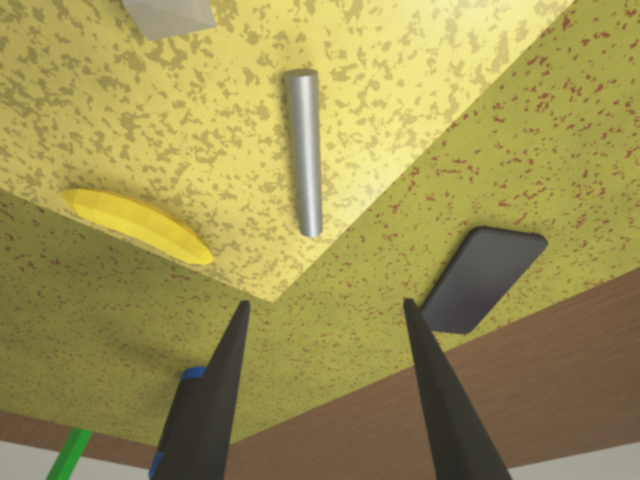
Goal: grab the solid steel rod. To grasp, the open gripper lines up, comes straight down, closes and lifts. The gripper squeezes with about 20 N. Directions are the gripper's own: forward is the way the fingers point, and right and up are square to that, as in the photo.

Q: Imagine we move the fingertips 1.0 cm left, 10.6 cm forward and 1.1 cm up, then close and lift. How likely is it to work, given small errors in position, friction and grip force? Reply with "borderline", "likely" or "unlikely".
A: unlikely

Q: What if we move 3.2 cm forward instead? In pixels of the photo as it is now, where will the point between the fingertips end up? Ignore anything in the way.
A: (325, 253)

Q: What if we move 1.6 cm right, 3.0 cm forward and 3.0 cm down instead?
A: (354, 292)

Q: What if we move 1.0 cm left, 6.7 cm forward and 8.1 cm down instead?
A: (312, 298)

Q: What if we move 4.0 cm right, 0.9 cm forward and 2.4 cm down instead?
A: (403, 316)

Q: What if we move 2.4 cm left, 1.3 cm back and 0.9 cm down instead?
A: (271, 339)

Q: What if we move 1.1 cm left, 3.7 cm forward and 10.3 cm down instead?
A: (313, 348)

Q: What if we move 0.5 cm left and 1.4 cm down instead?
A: (316, 320)

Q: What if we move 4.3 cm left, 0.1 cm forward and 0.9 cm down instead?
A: (236, 314)
